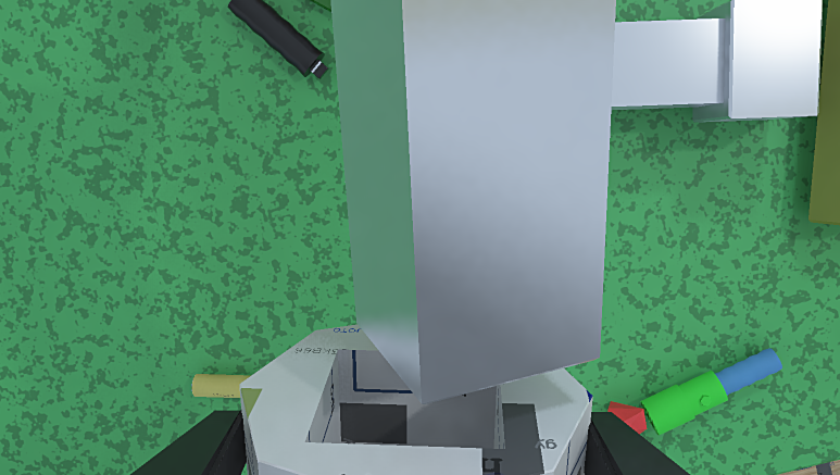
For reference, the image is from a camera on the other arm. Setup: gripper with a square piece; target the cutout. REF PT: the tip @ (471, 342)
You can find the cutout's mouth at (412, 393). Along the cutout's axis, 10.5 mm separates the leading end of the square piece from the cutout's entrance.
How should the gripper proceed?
Tilt the square piece's tail end 3° right, pivoting on its tip. Roll it 26° clockwise, as seen from its tail end. Move the square piece 10.5 mm left. Then push it straight in.
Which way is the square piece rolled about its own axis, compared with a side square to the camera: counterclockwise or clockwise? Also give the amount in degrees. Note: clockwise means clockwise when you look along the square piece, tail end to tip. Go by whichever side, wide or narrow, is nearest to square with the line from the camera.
counterclockwise, 25°
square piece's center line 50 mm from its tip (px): (464, 54)
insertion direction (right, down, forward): [-0.02, 0.94, 0.35]
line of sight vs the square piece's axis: 63°
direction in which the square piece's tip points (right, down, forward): [0.03, 0.94, 0.35]
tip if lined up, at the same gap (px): (412, 342)
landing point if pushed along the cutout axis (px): (469, 394)
